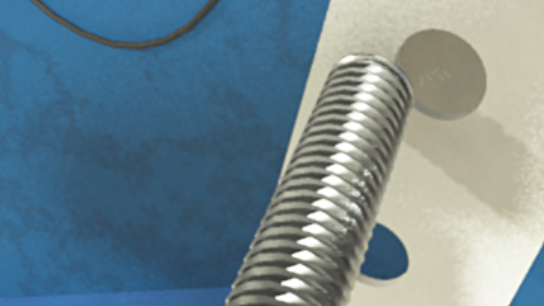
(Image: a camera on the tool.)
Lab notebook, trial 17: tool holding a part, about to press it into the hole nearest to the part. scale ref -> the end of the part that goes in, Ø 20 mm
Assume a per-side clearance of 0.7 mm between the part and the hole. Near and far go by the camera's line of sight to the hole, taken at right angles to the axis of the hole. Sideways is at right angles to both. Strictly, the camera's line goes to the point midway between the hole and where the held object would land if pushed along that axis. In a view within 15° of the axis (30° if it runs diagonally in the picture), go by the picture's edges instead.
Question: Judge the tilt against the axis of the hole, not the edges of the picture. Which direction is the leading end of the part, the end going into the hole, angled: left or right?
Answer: left
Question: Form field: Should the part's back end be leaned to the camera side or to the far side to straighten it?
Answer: The back end should be leaned 4° to the camera side.
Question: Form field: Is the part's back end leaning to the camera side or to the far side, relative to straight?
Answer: The back end leans 4° to the far side.
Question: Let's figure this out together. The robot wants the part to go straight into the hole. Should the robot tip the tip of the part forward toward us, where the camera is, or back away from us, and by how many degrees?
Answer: Back away from us, 4 degrees.
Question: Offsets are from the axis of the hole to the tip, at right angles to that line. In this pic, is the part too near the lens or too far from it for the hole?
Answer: Too far
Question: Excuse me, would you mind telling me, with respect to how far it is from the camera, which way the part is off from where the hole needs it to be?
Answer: Too far from the camera
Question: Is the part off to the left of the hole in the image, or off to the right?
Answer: It's off to the left.
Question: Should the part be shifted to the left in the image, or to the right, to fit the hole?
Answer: It should be shifted to the right.
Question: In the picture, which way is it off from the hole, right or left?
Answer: left
